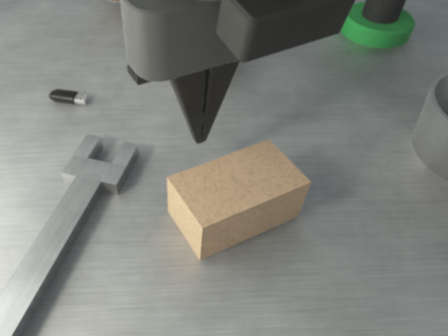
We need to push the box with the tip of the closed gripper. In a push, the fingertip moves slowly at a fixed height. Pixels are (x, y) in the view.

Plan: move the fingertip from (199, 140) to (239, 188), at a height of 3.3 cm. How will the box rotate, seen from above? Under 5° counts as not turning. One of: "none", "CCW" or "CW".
none
